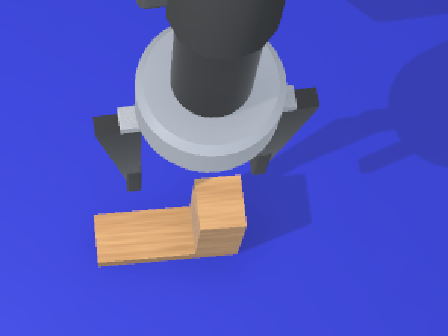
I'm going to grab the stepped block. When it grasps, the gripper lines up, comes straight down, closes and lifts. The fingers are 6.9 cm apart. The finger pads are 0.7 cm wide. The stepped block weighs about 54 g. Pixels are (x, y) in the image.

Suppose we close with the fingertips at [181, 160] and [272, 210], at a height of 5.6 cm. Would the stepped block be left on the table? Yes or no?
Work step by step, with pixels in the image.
Way in: clear.
The fingers overlap it by 0.6 cm from their tips.
They meet a corner or a slope.
That's too steep for friction to hold.
Answer: Yes
